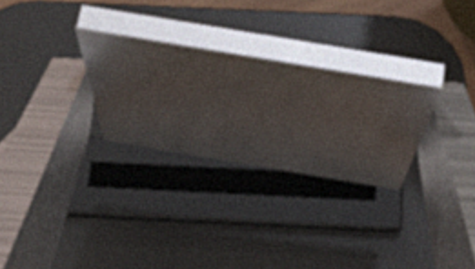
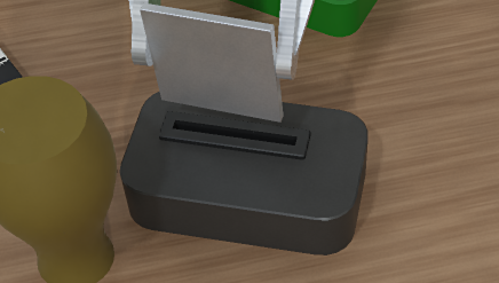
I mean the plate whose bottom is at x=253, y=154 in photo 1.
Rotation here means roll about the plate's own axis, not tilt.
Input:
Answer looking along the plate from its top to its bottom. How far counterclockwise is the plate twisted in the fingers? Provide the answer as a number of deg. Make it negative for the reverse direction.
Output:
-6

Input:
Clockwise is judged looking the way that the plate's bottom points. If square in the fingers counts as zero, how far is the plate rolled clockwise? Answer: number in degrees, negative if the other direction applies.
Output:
6

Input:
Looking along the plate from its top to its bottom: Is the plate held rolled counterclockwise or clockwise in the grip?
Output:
clockwise

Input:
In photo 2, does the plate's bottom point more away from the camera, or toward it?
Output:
away
